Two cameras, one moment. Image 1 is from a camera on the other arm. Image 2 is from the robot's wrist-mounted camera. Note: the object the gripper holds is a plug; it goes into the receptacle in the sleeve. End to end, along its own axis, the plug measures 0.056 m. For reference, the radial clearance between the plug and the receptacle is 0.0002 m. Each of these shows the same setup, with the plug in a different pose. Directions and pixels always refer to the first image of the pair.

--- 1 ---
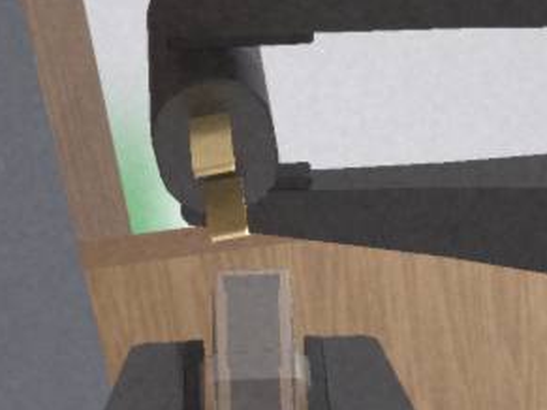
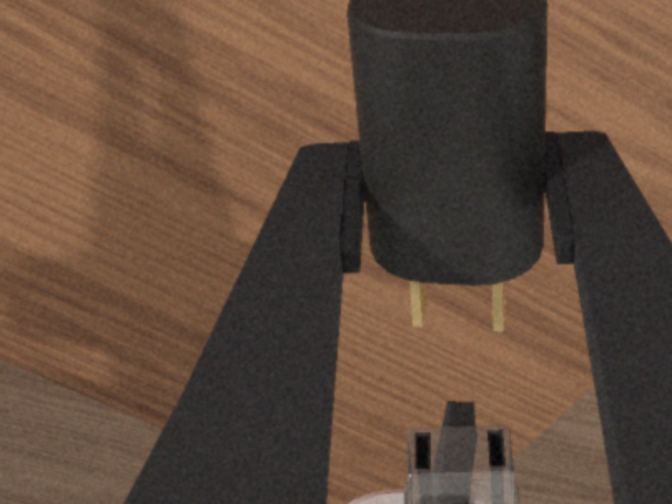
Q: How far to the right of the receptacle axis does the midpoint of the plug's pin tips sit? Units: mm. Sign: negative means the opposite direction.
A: -4.2
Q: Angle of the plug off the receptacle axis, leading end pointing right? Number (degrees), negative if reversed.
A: 3.3
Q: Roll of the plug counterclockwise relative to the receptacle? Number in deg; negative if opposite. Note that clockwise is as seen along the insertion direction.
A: -7.7
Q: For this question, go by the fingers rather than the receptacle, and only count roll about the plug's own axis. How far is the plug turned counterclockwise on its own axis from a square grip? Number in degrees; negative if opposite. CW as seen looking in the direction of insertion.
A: -7.7

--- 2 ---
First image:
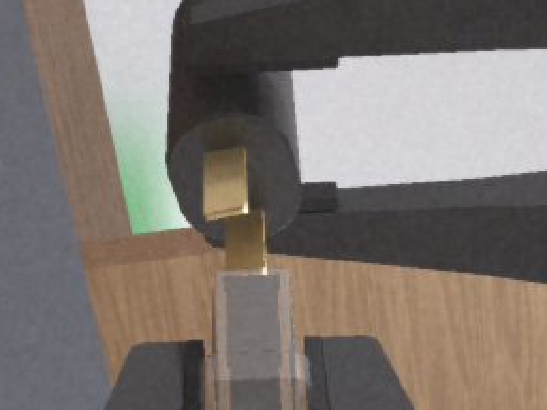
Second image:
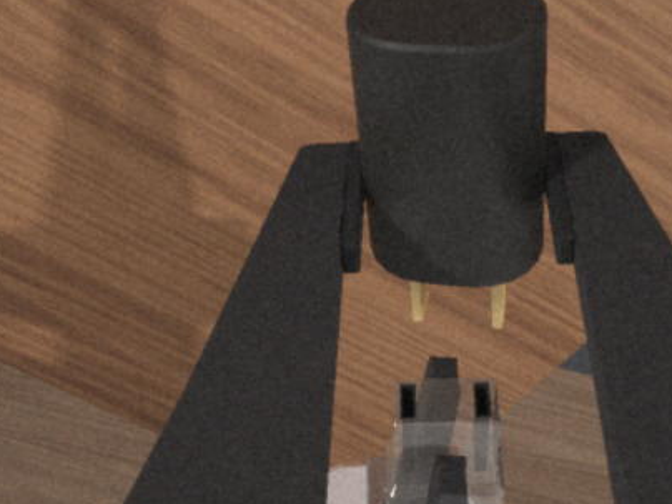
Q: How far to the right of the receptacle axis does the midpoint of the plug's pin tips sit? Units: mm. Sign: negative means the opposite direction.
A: -2.1
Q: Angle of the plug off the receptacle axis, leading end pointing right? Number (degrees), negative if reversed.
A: -0.1
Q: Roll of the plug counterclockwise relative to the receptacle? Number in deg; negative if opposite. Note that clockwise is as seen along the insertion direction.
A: -11.7
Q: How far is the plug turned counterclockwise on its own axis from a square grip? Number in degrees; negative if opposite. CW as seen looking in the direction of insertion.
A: -10.1

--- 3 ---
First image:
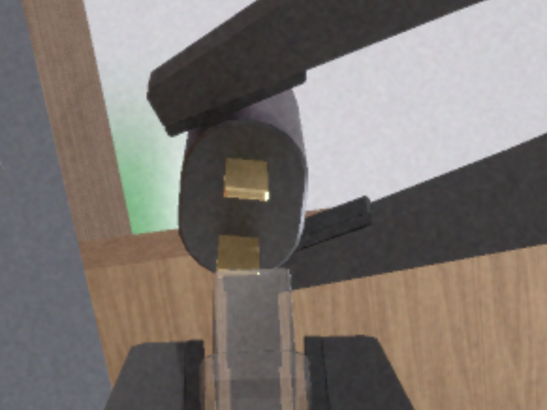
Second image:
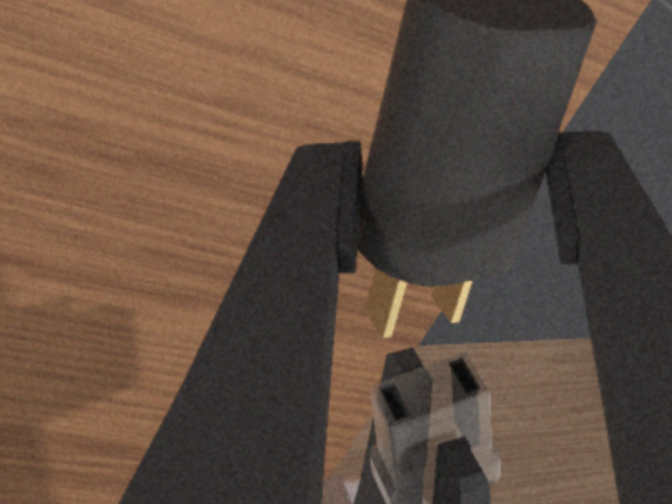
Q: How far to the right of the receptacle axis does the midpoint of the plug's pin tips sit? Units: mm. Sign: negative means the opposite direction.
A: -1.2
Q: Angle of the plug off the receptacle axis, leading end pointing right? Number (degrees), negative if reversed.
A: -0.8
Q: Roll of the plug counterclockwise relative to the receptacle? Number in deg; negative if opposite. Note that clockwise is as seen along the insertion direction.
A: 7.4
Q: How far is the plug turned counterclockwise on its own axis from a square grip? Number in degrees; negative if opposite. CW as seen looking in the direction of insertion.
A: 31.0

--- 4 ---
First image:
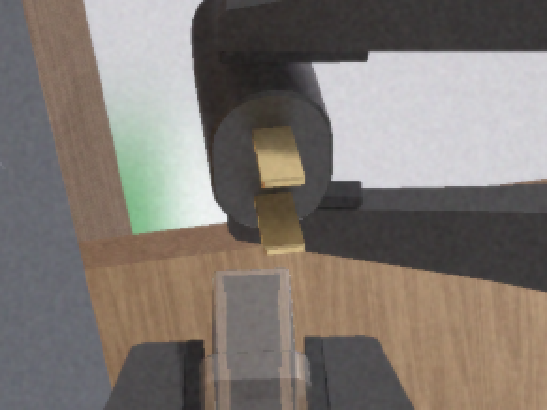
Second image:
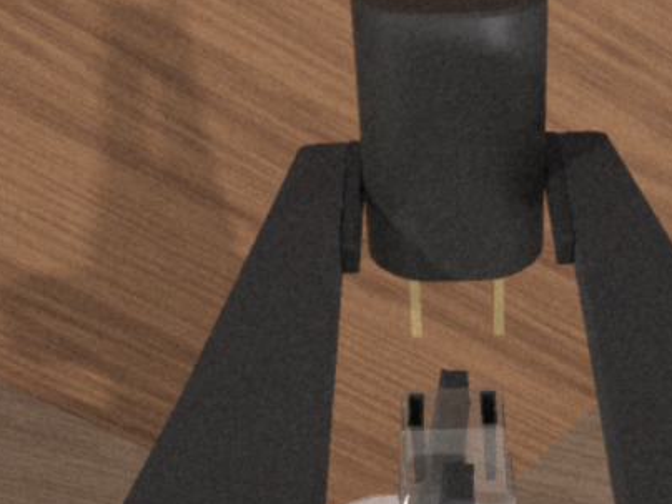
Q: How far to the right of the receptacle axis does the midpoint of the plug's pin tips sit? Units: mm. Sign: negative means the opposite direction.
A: 5.3
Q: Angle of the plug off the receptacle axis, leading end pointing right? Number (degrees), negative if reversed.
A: 5.2
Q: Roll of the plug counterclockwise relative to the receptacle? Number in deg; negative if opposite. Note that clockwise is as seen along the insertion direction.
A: 0.0
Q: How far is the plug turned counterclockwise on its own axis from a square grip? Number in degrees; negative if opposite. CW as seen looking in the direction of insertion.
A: 0.0

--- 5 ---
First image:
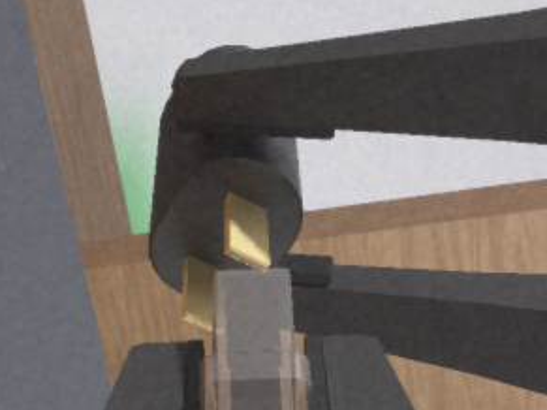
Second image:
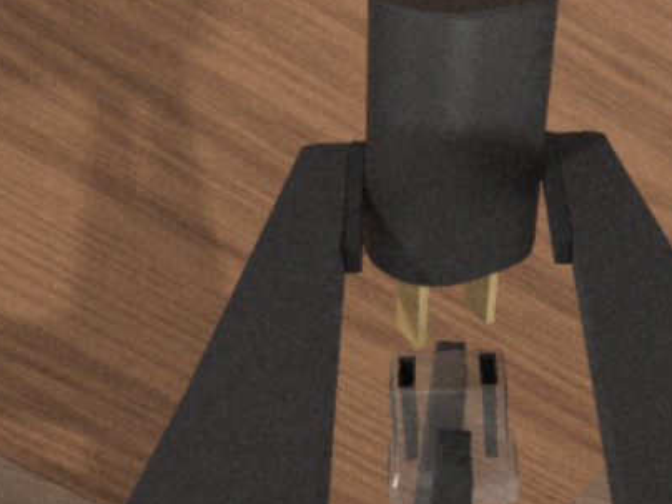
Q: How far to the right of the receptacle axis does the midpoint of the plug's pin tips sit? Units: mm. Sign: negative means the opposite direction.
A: -3.8
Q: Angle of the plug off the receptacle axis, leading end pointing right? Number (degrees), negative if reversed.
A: -0.3
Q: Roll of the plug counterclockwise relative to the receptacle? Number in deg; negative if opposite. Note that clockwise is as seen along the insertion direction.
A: 31.9
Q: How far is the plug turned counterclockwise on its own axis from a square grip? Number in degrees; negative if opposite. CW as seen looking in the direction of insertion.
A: 31.8

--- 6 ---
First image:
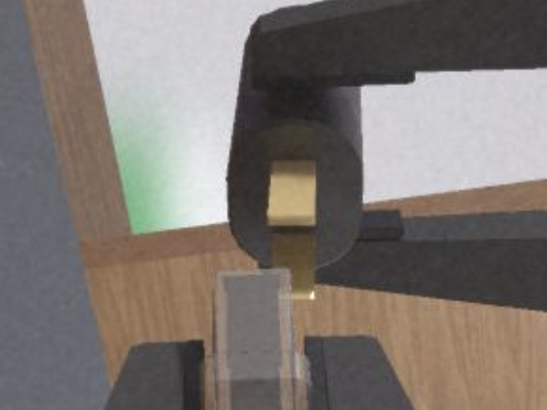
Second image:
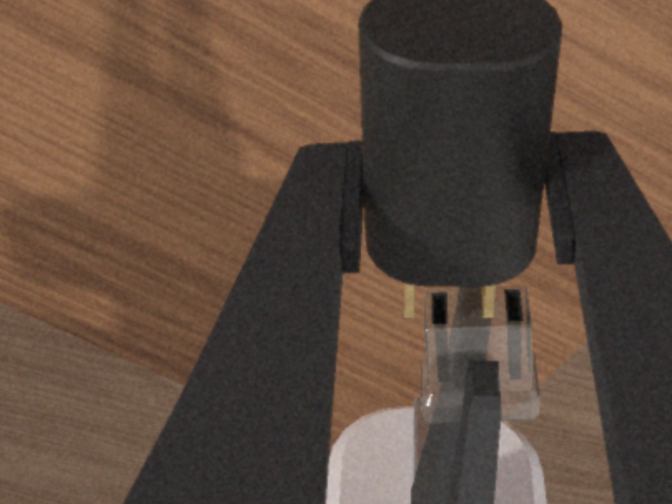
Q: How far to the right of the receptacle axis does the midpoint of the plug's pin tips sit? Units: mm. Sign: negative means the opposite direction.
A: 5.7
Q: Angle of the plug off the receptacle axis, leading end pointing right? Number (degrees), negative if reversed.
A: -4.3
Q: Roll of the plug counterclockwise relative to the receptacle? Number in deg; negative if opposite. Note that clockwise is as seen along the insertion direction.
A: -0.1
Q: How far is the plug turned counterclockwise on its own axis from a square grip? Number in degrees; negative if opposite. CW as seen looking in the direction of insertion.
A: -0.1
